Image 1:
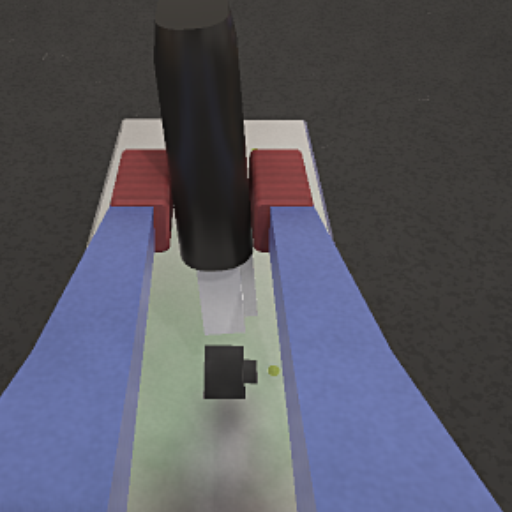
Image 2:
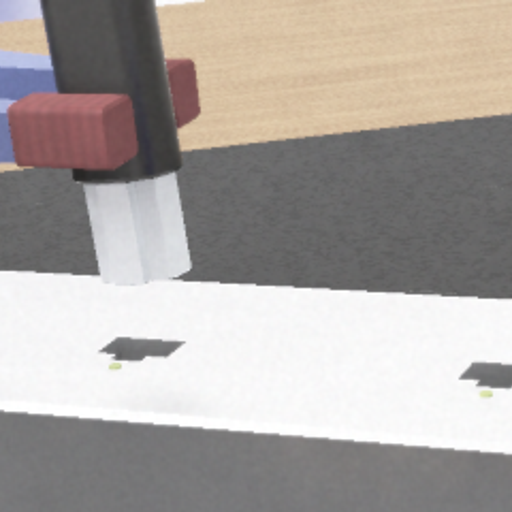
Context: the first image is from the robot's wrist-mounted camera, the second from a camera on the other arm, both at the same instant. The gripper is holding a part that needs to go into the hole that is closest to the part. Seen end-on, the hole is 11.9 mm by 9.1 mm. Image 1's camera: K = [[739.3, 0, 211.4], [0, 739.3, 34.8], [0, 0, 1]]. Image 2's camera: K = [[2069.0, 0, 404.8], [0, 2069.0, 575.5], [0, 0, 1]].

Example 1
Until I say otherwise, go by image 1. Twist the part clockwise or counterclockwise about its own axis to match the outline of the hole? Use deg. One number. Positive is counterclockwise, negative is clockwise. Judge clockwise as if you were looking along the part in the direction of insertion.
-1
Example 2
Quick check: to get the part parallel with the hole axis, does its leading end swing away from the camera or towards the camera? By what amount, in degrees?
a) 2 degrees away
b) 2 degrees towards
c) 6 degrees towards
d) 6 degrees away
c
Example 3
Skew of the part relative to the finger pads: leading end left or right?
right
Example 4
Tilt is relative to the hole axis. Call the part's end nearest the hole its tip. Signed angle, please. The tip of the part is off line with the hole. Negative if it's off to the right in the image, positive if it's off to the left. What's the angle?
-5°
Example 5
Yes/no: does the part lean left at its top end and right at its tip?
yes
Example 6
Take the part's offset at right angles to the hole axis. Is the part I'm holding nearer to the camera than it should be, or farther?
It's farther than it should be.
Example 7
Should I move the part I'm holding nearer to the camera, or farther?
I should move it nearer.
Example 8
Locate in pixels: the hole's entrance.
x=224, y=371
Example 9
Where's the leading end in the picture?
x=224, y=307
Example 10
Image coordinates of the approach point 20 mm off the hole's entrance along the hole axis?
x=224, y=274
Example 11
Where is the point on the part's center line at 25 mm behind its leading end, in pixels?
x=211, y=187
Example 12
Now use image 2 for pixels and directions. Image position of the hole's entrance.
x=141, y=347
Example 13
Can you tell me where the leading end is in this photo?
x=146, y=276
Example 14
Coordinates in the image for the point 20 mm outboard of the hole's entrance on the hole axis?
x=123, y=218
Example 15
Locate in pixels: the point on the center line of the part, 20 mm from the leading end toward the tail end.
x=122, y=140
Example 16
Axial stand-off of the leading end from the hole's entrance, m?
0.0112 m
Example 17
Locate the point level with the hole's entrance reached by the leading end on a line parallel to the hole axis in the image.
x=156, y=348
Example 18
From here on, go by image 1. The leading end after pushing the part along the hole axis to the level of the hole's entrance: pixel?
x=224, y=360
